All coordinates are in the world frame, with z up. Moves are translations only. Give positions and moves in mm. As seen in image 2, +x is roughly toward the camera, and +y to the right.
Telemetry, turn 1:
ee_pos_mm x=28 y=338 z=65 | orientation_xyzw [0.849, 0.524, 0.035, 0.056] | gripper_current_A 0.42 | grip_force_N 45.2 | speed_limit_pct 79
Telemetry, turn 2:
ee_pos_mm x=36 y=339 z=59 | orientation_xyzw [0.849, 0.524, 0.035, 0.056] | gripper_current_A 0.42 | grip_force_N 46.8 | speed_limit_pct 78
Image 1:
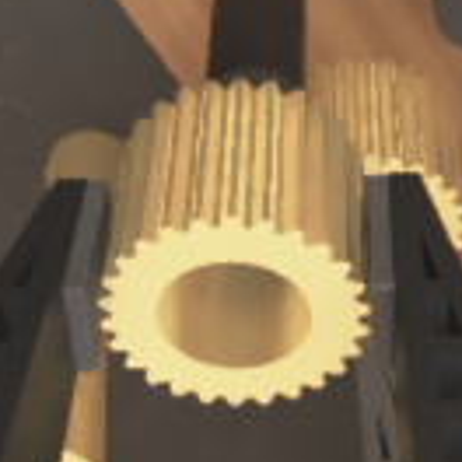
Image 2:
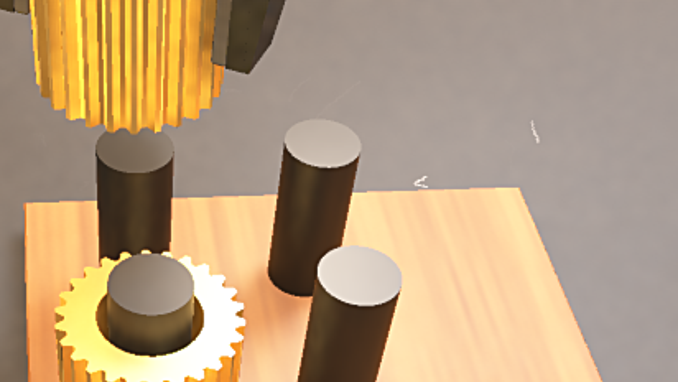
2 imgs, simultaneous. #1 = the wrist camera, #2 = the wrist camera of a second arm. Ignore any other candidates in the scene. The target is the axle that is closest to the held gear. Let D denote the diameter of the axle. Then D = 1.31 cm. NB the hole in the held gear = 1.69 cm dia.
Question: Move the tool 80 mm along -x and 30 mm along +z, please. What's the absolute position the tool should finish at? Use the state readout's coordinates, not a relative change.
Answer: x=-44 y=339 z=89

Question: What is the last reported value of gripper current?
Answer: 0.42 A

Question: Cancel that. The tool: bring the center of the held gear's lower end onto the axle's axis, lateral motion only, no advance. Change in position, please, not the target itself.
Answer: x=1 y=1 z=0

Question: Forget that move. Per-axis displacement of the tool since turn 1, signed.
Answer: x=8 y=1 z=-6
